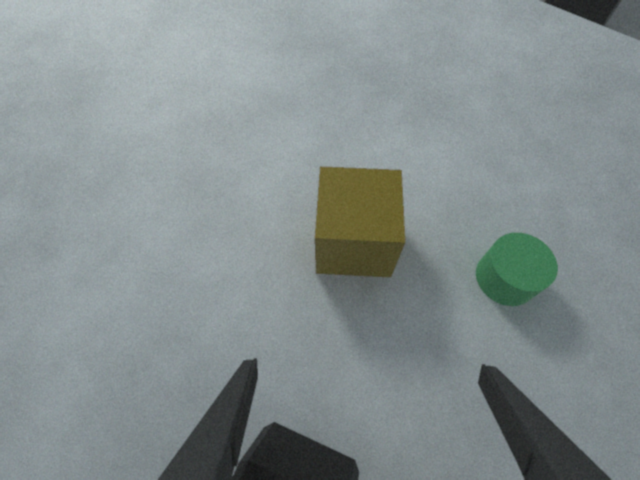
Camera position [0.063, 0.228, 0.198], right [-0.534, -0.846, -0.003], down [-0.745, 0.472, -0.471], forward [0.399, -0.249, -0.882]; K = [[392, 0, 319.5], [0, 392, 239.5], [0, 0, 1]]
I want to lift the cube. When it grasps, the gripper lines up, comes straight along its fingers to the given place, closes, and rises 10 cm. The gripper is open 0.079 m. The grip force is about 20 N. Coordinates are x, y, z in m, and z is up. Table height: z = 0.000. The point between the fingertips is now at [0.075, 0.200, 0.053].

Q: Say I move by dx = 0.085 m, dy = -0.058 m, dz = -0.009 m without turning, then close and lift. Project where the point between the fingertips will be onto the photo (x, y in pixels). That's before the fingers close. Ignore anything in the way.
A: [362, 160]

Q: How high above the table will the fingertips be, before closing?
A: 0.044 m

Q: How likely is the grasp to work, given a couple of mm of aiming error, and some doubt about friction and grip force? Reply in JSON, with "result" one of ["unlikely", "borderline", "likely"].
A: {"result": "unlikely"}
